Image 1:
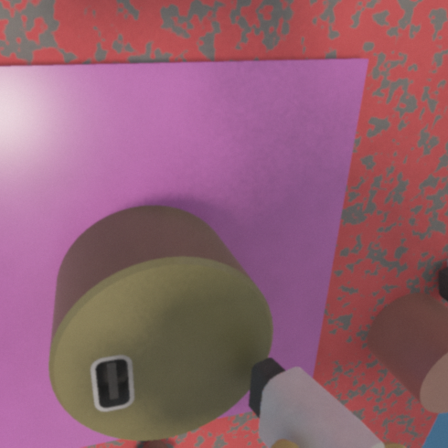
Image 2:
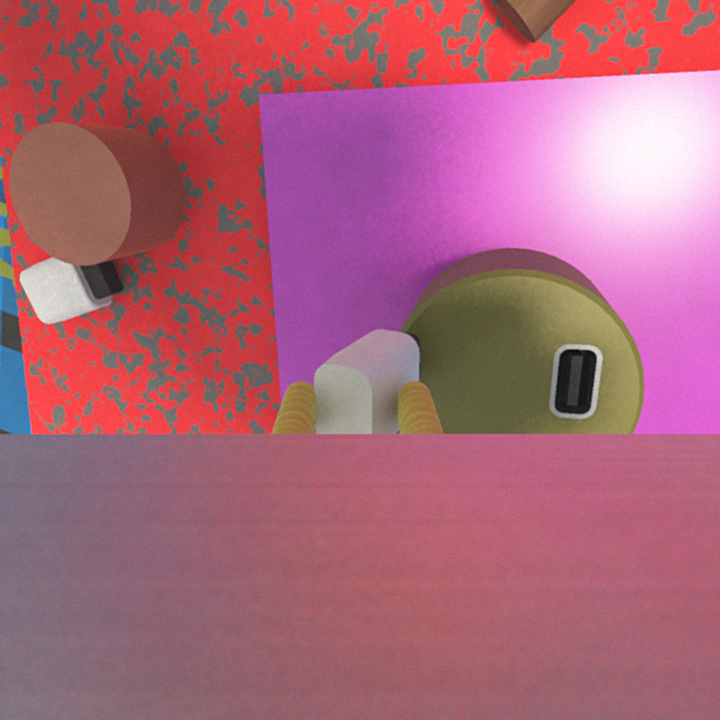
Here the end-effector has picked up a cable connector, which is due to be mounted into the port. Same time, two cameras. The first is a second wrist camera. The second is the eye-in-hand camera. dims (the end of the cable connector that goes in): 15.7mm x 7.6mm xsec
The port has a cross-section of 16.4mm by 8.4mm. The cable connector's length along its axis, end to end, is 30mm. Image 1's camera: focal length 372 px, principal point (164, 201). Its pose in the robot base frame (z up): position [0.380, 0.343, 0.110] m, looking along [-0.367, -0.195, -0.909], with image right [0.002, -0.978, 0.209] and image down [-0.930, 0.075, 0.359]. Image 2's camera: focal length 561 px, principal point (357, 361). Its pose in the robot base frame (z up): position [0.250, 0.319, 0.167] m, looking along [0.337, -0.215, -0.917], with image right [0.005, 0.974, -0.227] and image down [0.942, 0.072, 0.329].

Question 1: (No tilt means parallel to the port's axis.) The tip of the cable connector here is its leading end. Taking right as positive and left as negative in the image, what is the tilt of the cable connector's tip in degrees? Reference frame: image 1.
-15°
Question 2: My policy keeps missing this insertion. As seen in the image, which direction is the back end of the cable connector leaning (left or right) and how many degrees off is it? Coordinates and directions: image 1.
Right, 15 degrees
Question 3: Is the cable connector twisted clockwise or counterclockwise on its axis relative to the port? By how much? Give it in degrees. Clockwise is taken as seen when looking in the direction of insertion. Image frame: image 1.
Clockwise, 1°
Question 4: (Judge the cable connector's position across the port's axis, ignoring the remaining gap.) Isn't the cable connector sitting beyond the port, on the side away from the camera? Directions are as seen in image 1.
Yes
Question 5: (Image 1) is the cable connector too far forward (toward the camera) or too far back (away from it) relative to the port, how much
too far back, 13.6 mm
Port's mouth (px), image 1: (113, 383)
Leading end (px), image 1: (260, 382)
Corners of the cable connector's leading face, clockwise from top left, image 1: (251, 364), (273, 354), (268, 398), (247, 409)
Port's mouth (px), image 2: (575, 382)
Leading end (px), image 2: (405, 363)
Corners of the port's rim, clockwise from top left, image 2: (560, 348), (598, 350), (590, 415), (553, 412)
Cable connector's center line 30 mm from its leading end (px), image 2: (343, 412)
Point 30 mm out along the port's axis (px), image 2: (595, 440)
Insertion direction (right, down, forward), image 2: [0.23, -0.33, 0.92]
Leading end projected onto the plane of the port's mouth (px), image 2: (408, 357)
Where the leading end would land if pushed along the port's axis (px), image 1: (252, 368)
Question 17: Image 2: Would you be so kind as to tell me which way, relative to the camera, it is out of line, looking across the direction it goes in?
Toward the camera
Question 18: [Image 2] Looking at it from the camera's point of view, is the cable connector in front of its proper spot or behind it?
front
